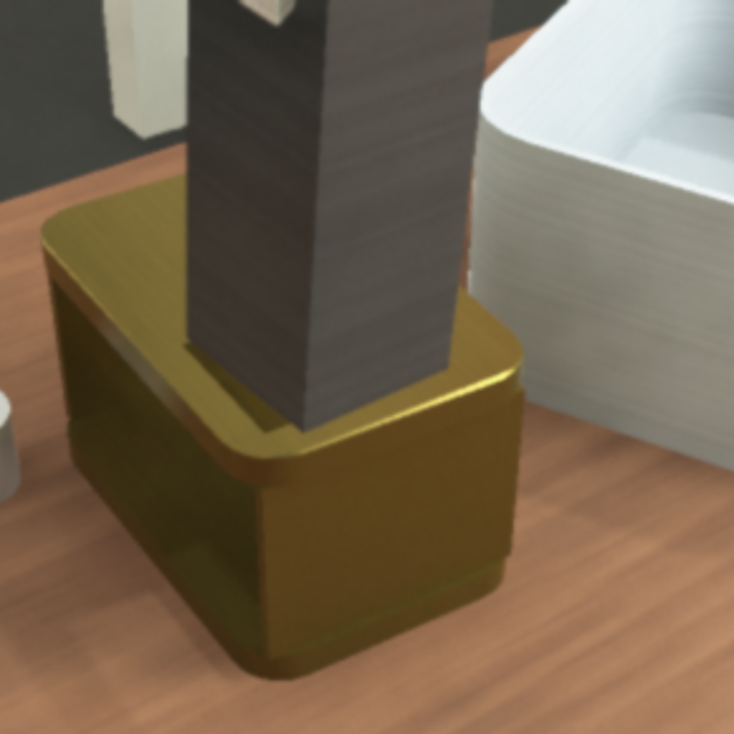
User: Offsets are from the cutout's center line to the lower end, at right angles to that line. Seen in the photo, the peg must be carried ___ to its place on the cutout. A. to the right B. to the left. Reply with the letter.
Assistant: B
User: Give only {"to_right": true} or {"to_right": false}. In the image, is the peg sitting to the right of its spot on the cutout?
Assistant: {"to_right": true}
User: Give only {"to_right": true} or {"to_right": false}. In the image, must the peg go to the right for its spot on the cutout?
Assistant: {"to_right": false}
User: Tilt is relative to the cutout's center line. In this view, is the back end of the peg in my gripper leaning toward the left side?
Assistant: No
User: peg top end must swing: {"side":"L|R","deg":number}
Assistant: {"side":"L","deg":4}
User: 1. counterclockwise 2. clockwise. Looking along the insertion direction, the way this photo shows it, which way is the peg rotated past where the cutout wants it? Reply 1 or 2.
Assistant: 1
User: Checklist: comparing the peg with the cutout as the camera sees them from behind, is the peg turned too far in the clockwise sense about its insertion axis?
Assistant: No
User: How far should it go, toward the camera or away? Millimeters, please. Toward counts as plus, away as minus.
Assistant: -35.9 mm
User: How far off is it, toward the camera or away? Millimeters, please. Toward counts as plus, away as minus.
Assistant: +35.9 mm
